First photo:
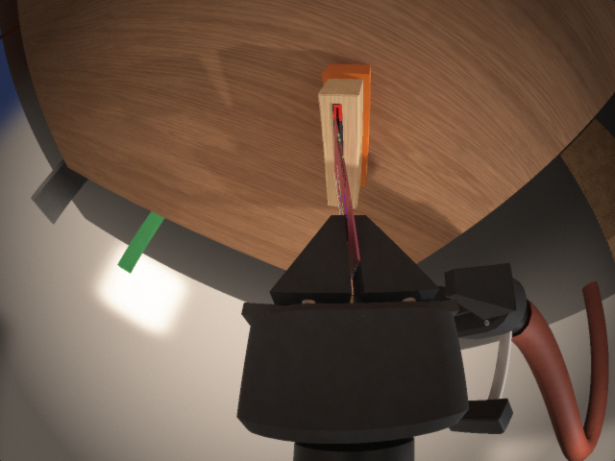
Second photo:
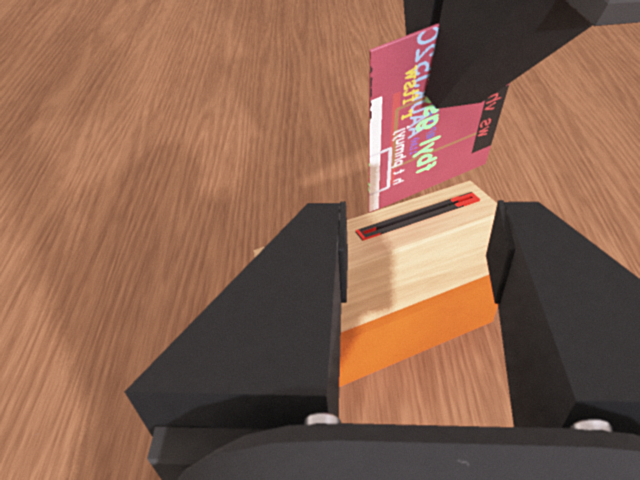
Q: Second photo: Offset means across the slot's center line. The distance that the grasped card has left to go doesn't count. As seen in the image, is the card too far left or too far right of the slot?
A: Too far right

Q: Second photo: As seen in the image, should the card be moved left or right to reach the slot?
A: Left

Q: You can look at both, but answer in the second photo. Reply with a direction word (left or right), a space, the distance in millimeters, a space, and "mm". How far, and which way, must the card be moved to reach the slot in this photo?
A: left 2 mm

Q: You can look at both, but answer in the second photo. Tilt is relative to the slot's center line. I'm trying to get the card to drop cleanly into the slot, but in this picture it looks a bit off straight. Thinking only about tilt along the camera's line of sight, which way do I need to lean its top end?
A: Away from the camera

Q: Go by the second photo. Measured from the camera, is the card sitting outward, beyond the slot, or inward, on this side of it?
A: Outward

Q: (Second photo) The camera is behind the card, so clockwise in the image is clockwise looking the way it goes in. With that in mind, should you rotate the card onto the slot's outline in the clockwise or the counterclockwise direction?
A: Rotate it in the counterclockwise direction.

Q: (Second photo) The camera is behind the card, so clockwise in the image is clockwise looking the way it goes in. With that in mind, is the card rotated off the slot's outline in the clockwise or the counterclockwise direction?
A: It's rotated off in the clockwise direction.
